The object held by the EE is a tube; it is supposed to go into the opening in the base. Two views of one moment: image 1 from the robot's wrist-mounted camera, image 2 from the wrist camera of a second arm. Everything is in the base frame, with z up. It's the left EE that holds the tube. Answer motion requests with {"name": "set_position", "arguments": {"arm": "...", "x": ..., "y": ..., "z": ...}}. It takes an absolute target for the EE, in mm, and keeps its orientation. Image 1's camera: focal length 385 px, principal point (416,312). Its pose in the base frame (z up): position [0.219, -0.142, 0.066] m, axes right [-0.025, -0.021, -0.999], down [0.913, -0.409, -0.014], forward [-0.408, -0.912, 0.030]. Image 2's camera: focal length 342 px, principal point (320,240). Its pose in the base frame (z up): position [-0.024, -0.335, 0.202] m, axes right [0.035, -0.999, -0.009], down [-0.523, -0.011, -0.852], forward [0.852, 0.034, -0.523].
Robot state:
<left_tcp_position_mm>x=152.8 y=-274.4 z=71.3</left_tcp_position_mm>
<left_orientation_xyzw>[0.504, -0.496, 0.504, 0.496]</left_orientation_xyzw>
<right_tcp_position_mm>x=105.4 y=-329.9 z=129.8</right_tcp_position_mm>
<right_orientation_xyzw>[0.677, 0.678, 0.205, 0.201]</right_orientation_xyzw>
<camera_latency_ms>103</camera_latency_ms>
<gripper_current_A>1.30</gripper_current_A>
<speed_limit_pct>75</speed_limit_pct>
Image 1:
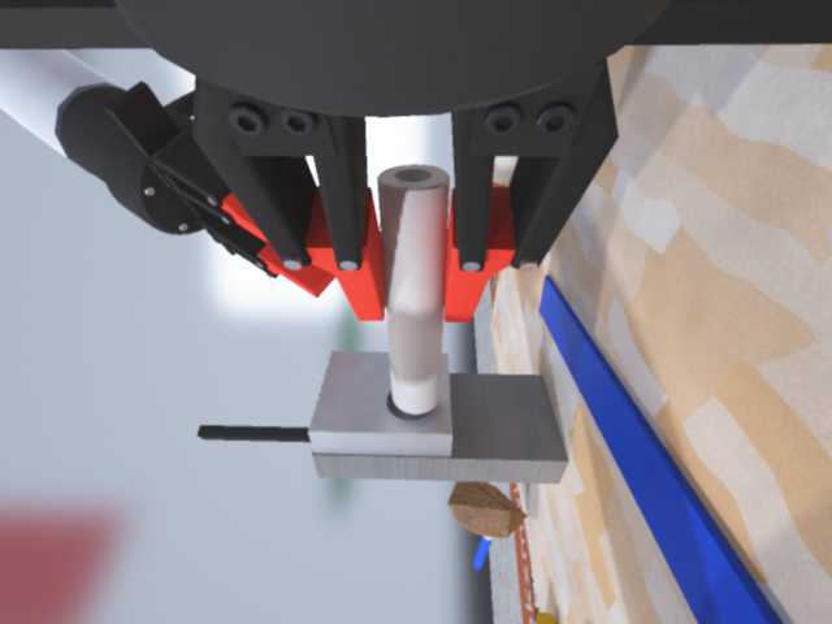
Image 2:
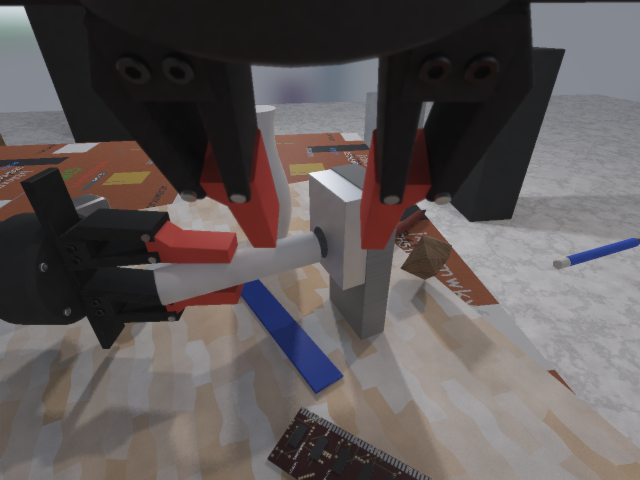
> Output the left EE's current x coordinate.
152.8 mm
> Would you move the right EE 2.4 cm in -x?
{"name": "set_position", "arguments": {"arm": "right", "x": 81.4, "y": -329.9, "z": 129.8}}
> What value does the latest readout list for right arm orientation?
[0.677, 0.678, 0.205, 0.201]
